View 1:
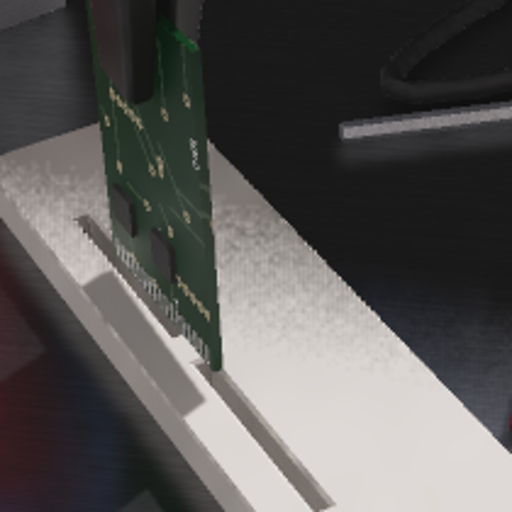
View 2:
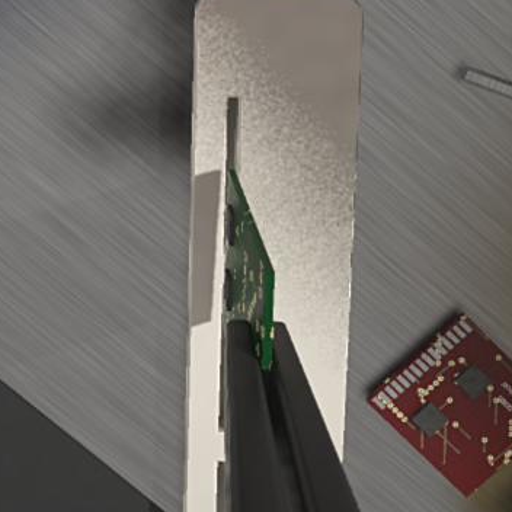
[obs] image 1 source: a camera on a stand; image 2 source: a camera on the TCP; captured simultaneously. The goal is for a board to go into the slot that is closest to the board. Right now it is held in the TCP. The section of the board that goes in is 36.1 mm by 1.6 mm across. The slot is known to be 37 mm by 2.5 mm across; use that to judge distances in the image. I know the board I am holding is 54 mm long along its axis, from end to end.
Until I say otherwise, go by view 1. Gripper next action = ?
Move the board 5.3 mm left and 14.4 mm away from the camera. Then push it straight in.
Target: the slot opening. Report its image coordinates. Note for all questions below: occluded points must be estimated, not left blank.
(128, 270)
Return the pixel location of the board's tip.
(166, 308)
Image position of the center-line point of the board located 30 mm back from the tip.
(151, 144)
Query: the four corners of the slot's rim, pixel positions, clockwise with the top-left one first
(74, 215), (88, 211), (186, 330), (172, 335)
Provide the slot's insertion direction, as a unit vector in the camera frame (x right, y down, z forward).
[0.05, 0.78, 0.62]
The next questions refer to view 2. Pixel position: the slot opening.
(231, 177)
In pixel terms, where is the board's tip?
(228, 247)
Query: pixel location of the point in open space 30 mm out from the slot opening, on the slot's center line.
(246, 229)
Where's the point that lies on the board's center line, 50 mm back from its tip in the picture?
(261, 368)
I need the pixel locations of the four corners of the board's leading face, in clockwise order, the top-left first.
(227, 169), (234, 169), (229, 323), (222, 323)
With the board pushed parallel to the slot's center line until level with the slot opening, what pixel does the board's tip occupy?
(227, 241)
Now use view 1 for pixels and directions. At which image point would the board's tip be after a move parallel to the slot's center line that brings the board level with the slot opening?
(167, 323)
